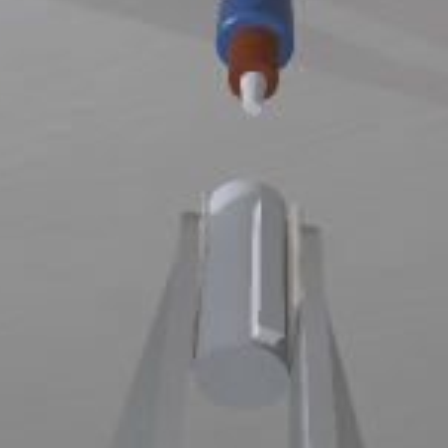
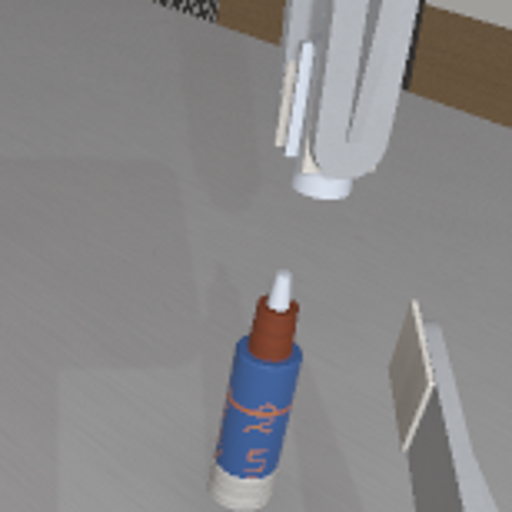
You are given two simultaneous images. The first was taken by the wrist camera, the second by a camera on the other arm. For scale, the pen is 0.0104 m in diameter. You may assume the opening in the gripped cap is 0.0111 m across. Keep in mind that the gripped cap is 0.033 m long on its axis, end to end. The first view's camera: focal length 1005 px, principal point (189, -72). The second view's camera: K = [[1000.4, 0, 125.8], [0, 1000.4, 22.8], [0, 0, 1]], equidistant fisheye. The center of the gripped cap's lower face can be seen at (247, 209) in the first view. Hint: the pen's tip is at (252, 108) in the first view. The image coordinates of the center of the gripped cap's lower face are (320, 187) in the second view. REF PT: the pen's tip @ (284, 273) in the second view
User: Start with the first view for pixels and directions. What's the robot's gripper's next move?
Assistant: Move the gripped cap 4.8 mm closer to the camera. Then push it straight on.
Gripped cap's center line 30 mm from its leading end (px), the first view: (242, 362)
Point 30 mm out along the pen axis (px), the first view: (249, 229)
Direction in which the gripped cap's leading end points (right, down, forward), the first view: [0.07, -0.46, 0.88]
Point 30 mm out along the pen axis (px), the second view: (307, 147)
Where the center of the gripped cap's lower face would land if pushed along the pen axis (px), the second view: (304, 272)
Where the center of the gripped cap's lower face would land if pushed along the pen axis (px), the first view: (249, 129)

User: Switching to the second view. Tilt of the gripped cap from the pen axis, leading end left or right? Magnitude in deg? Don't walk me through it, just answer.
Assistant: 0 degrees

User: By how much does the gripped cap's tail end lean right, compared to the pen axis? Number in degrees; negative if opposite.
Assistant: 0
